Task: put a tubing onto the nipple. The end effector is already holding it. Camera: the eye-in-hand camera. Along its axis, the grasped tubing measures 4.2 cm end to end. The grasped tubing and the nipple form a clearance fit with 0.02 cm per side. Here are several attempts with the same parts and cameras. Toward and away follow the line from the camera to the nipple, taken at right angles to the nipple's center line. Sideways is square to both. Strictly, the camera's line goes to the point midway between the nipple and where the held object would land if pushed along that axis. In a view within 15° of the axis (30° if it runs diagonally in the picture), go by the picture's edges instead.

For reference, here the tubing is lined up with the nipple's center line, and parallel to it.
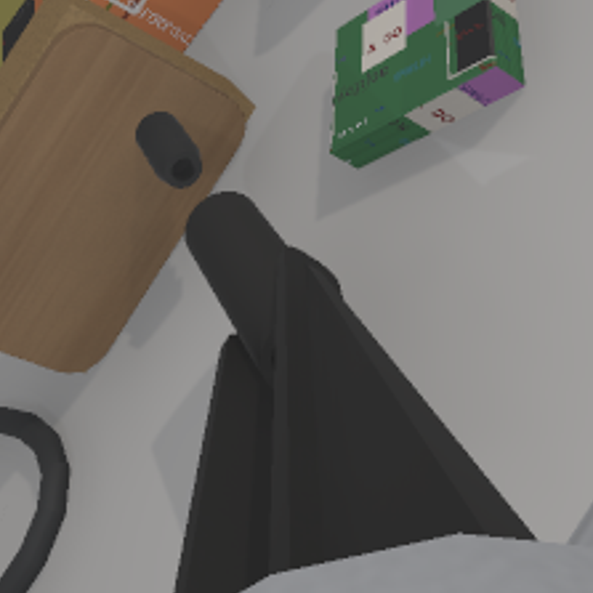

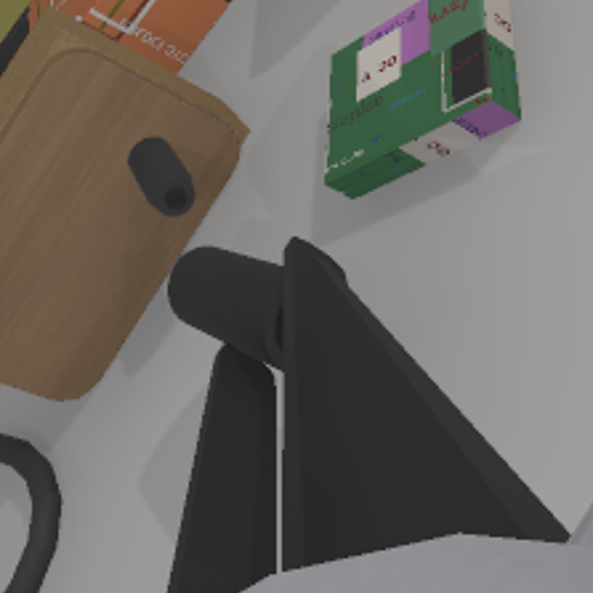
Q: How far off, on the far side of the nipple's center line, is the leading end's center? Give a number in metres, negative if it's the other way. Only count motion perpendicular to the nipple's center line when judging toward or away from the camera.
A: 0.0050

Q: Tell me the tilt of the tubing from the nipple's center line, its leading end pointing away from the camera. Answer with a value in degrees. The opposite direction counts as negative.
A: 16

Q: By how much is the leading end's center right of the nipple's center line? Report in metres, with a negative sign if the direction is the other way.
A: -0.0042

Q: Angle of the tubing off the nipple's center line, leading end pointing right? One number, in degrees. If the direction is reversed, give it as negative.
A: -15
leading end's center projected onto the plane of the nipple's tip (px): (169, 225)
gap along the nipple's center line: 0.0257 m

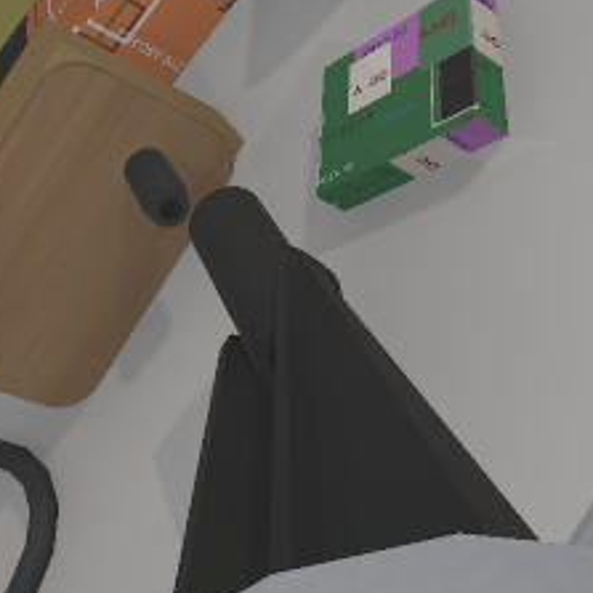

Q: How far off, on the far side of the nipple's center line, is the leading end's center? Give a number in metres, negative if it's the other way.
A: -0.0068

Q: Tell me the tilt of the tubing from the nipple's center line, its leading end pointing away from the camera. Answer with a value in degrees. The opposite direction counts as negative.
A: -1

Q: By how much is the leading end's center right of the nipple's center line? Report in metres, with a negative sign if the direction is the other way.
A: 0.0083

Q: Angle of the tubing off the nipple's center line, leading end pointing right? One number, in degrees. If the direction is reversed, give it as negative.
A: 2
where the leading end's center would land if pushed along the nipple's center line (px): (187, 166)
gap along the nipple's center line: 0.0266 m

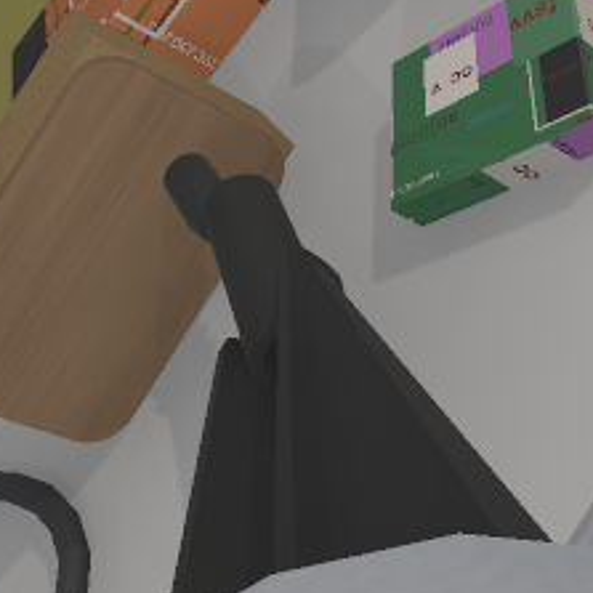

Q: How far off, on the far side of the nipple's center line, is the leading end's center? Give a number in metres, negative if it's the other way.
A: -0.0011

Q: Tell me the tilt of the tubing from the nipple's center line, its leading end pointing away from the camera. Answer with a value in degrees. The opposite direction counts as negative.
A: -2

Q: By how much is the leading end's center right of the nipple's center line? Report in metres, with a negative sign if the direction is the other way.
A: 0.0052

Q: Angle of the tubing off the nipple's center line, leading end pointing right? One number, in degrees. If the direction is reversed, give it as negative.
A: 9
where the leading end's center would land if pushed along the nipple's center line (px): (238, 204)
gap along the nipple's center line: 0.0014 m

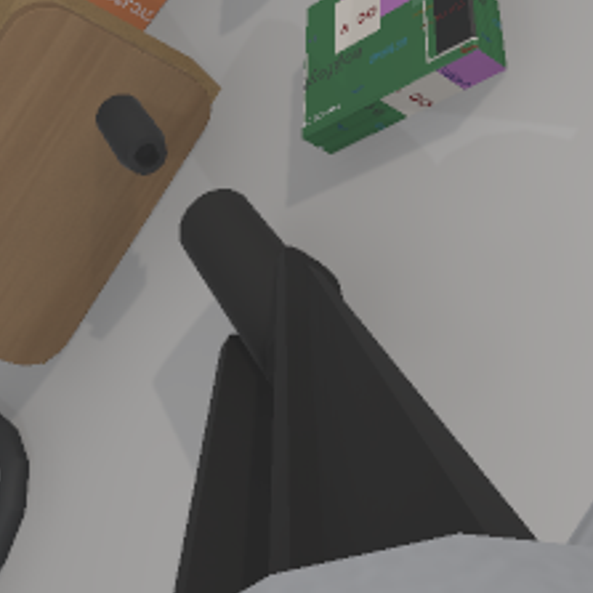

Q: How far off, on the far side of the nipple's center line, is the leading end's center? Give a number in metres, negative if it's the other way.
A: 0.0080

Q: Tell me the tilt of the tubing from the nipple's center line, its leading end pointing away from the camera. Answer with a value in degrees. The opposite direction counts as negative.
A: 0

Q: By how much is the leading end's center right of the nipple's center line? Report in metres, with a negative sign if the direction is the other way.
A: 0.0033

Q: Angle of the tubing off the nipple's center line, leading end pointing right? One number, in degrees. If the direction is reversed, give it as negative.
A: 0
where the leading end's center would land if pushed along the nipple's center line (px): (177, 172)
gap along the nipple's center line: 0.0233 m

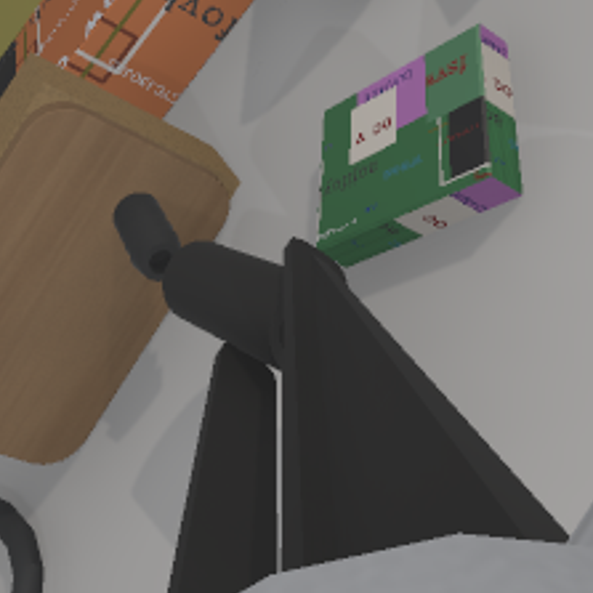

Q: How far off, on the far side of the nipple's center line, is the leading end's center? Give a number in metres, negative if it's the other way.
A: -0.0026

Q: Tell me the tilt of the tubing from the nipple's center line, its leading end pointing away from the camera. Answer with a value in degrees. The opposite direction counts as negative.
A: 13

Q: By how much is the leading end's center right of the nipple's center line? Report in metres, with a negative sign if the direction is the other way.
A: 0.0047

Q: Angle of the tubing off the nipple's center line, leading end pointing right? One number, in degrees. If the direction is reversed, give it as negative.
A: -16
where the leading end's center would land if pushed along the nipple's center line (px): (176, 241)
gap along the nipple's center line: 0.0158 m

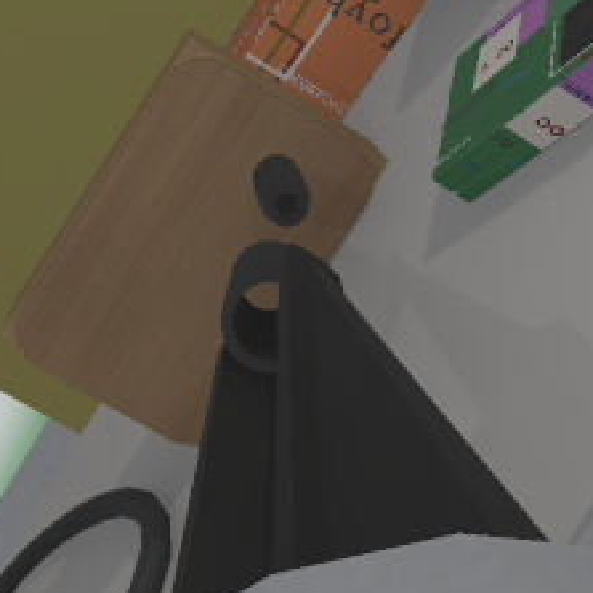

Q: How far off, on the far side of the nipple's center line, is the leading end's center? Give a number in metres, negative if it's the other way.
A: 0.0110

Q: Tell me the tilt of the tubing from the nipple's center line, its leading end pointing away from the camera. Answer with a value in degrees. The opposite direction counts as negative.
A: 14

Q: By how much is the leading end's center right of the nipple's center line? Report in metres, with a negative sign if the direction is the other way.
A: -0.0080

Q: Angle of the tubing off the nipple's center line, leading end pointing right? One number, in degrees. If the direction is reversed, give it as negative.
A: 1
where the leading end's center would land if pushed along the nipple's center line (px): (266, 267)
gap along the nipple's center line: 0.0068 m

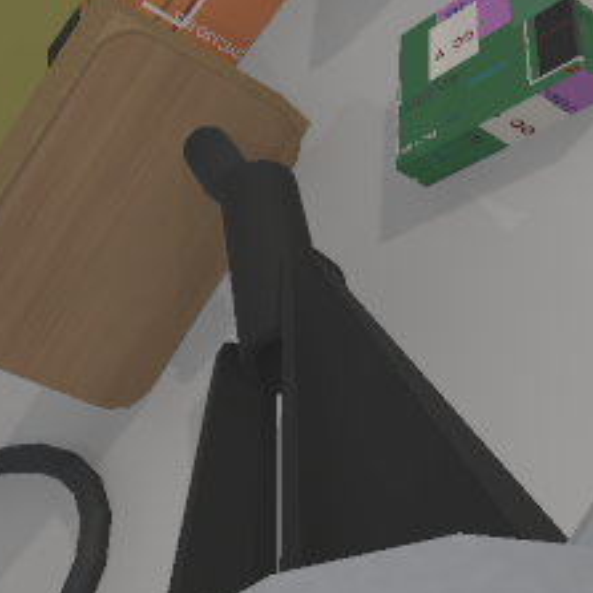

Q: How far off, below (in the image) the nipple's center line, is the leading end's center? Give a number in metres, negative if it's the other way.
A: -0.0032

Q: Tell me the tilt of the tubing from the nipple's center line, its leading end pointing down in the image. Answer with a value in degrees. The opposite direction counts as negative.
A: -14

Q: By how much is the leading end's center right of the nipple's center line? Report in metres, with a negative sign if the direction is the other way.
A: 0.0023

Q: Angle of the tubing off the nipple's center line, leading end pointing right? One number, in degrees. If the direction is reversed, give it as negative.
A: 11
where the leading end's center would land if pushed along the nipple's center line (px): (244, 172)
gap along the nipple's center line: 0.0097 m
